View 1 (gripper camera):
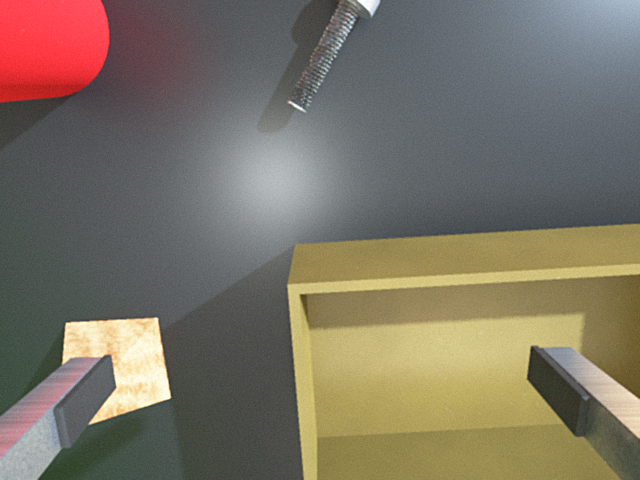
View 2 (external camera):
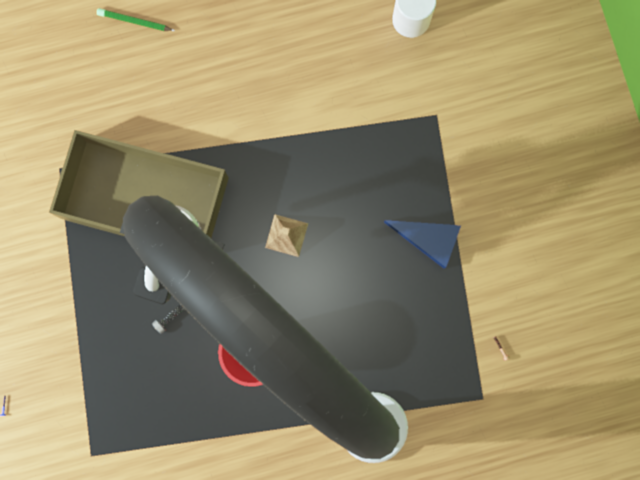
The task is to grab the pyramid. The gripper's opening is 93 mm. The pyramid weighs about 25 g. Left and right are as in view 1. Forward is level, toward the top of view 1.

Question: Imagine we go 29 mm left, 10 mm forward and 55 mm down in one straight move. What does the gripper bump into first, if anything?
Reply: Nothing
